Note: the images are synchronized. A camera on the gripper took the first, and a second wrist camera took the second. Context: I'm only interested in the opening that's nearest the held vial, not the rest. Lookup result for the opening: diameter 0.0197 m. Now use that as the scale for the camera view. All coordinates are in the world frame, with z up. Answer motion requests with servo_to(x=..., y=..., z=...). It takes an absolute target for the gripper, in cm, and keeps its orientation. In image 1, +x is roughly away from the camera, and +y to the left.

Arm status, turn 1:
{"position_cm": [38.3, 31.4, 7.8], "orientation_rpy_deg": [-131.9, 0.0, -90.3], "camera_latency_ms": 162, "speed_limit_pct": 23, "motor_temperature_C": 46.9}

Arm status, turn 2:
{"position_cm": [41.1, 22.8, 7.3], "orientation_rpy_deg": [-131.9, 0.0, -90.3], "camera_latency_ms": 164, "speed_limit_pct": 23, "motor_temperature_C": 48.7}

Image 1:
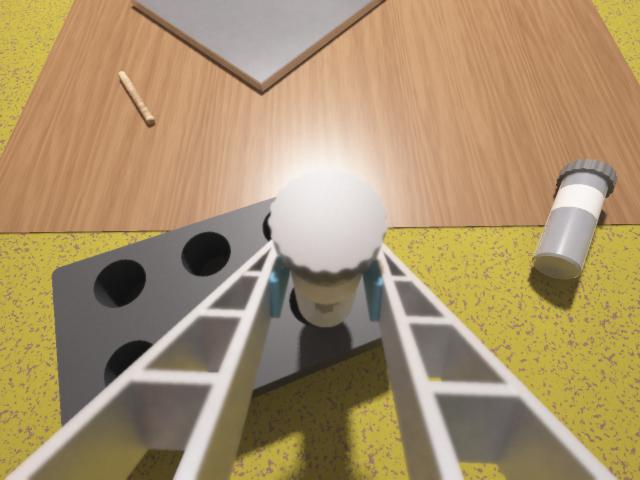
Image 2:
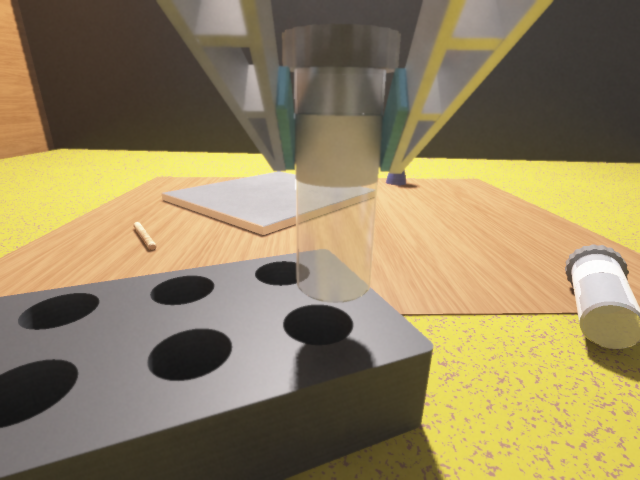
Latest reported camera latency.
164 ms
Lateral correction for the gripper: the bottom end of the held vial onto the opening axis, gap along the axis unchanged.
servo_to(x=41.5, y=23.2, z=7.3)
